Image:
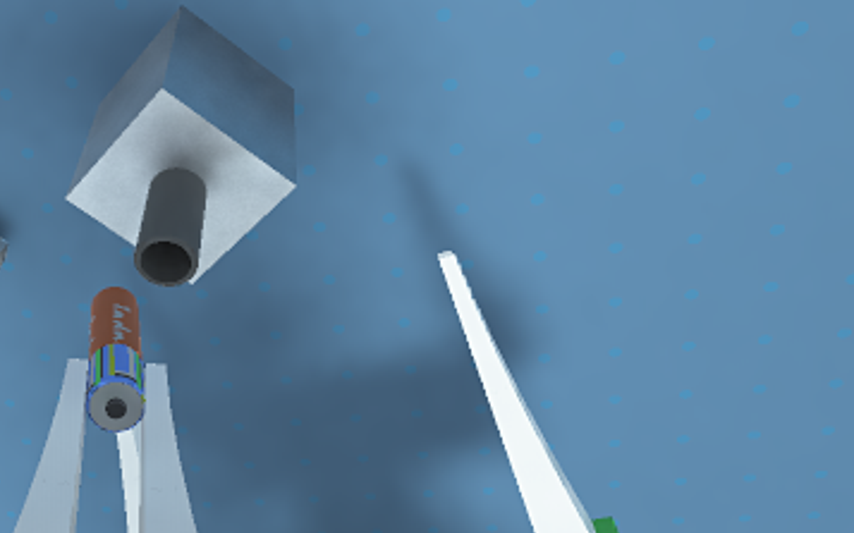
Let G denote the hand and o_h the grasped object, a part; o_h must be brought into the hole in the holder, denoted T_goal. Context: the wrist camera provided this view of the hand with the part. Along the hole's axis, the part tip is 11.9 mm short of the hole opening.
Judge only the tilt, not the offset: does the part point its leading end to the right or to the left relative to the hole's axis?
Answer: Left
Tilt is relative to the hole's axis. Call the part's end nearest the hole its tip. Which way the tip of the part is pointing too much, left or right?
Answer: It points too much to the left.
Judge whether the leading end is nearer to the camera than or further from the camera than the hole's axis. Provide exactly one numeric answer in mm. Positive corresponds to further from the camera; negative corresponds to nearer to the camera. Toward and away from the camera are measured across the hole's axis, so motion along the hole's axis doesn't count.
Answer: 6.2
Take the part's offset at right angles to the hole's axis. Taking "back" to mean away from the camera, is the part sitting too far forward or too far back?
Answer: too far back
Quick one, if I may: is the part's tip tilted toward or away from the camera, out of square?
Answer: Away
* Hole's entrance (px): (165,262)
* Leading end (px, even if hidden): (114,308)
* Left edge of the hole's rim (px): (140,257)
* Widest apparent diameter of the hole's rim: 51 px
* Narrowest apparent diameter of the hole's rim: 40 px
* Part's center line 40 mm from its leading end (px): (116,395)
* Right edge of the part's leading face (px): (136,311)
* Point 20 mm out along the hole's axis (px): (155,320)
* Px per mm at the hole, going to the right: 4.4
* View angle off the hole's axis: 38.0 deg
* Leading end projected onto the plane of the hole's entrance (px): (122,274)
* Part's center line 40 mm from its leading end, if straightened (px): (81,448)
